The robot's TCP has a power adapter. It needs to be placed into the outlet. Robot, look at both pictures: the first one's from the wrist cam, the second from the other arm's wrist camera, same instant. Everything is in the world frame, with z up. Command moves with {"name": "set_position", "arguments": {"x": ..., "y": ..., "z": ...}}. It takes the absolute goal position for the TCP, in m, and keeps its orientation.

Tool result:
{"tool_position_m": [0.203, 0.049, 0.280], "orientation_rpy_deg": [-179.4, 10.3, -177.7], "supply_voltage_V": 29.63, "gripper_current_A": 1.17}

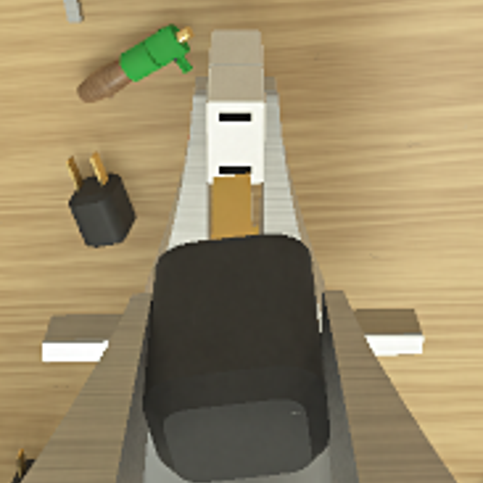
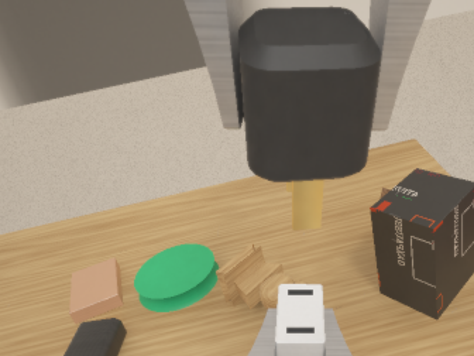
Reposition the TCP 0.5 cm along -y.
{"name": "set_position", "arguments": {"x": 0.203, "y": 0.044, "z": 0.280}}
